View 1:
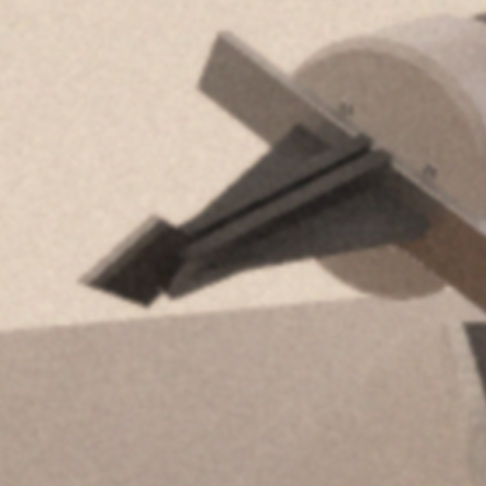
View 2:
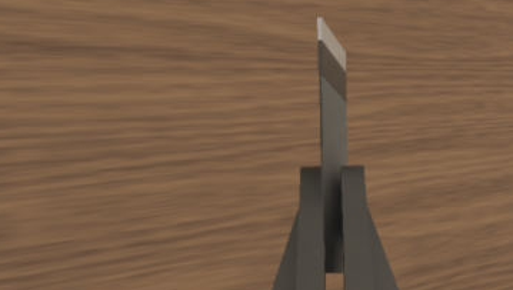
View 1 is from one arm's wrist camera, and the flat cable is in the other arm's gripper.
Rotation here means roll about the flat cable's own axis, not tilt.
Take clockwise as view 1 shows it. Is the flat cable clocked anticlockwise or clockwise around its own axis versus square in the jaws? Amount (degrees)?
clockwise, 11°
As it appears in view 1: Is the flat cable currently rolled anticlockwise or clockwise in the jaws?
clockwise
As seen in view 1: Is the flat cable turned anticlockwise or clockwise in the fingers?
clockwise
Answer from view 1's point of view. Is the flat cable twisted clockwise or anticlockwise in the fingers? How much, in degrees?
clockwise, 11°
